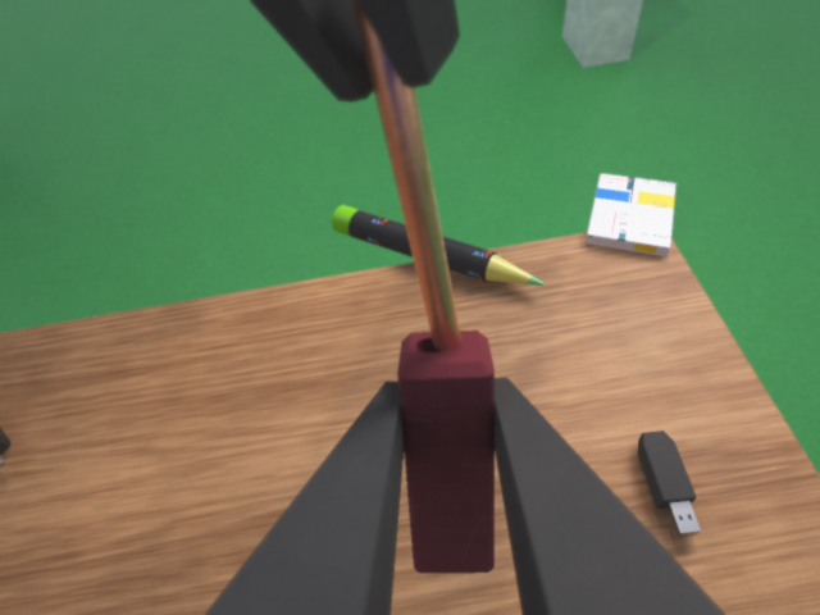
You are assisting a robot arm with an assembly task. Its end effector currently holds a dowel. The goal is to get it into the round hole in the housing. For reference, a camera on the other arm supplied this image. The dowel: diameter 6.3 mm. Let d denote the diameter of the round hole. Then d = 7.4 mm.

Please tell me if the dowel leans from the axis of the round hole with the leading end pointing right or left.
right
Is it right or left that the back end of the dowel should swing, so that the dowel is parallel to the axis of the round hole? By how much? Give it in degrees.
right, 7 degrees
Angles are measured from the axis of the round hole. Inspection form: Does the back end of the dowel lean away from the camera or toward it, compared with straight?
The back end leans 18° toward the camera.
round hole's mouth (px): (432, 344)
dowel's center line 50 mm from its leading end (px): (400, 120)
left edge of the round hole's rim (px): (415, 345)
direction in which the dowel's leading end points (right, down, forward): [0.19, 0.75, 0.64]
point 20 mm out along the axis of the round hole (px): (427, 259)
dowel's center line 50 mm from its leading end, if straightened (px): (437, 97)
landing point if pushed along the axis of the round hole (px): (447, 344)
